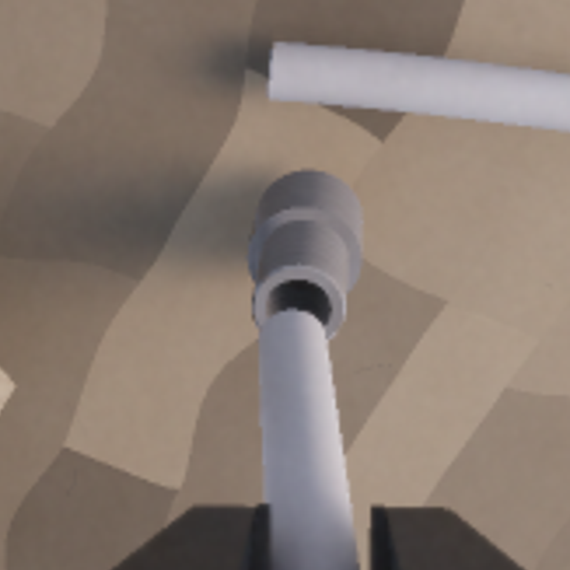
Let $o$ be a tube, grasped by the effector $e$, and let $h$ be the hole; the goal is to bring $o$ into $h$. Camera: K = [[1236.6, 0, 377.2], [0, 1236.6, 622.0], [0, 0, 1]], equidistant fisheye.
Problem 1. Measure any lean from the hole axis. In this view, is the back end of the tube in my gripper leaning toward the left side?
No
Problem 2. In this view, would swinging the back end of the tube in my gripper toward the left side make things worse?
No
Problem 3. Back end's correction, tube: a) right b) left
b
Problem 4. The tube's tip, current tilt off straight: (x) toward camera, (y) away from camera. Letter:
y
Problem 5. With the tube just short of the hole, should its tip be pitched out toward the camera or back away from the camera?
Out toward the camera
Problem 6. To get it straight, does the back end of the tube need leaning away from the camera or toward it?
Away from the camera
